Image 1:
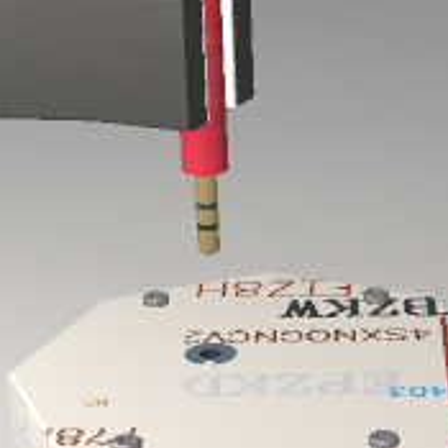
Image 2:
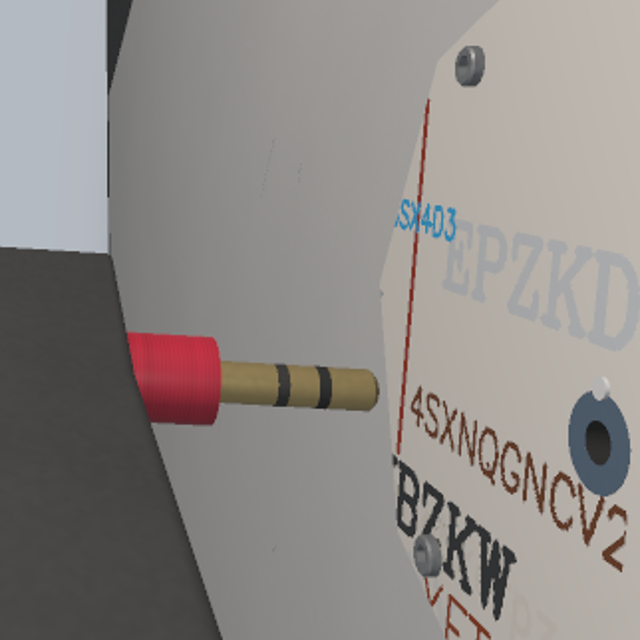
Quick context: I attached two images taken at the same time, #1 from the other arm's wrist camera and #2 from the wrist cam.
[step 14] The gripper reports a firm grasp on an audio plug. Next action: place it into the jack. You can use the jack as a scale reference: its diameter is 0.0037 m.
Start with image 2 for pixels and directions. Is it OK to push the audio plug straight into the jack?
No. Move the audio plug 3.2 mm down in the image. Then push it straight in.
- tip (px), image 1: (209, 251)
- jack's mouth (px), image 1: (210, 353)
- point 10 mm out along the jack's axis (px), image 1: (208, 298)
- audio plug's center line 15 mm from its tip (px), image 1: (204, 162)
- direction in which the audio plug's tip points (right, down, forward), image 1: [0.01, 0.89, 0.45]
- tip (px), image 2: (373, 390)
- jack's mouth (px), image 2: (598, 442)
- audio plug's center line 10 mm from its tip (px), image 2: (257, 383)
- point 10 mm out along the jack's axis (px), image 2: (483, 436)
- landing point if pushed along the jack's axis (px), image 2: (595, 403)
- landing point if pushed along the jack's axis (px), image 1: (214, 361)
